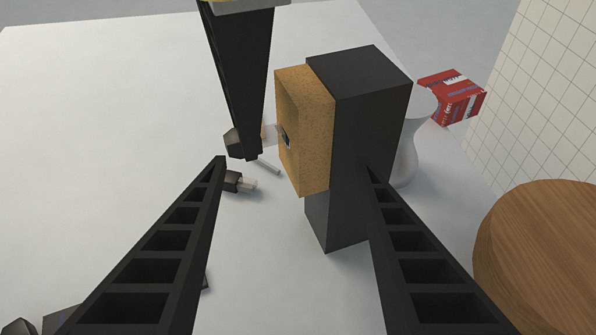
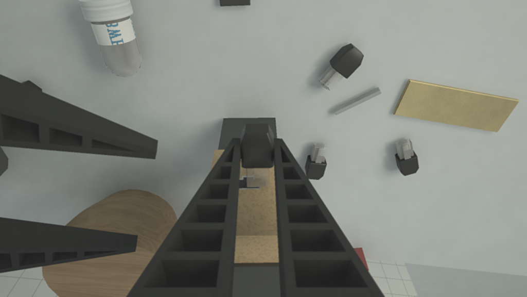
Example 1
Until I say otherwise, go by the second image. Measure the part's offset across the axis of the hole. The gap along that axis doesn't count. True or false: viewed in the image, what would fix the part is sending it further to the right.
False
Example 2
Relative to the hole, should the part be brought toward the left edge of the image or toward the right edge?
It should be brought toward the left edge.
